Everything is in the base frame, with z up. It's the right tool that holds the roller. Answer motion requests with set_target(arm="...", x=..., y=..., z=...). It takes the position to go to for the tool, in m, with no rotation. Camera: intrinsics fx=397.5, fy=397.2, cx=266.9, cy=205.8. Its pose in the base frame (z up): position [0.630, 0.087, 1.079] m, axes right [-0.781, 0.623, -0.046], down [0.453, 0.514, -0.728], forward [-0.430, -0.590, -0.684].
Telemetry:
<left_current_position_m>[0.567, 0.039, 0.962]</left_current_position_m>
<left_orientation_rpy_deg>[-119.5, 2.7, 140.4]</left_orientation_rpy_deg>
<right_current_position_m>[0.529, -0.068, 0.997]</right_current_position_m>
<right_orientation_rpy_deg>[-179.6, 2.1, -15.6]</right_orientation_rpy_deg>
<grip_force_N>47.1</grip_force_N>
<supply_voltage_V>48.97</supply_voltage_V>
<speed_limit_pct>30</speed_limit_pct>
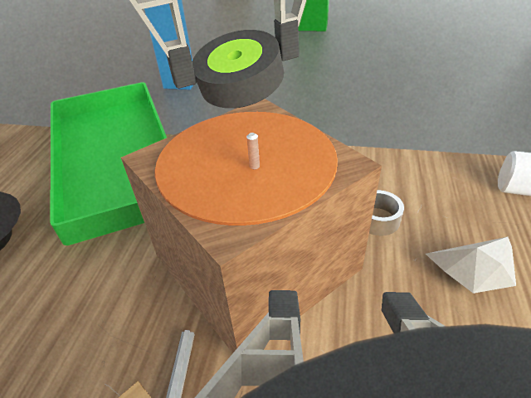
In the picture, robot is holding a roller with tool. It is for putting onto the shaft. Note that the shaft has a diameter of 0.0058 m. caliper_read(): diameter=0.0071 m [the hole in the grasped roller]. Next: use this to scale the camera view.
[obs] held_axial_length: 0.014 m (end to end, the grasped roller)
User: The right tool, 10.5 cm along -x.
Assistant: set_target(arm="right", x=0.424, y=-0.068, z=0.997)

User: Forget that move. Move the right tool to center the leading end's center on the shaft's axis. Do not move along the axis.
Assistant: set_target(arm="right", x=0.531, y=-0.060, z=0.997)
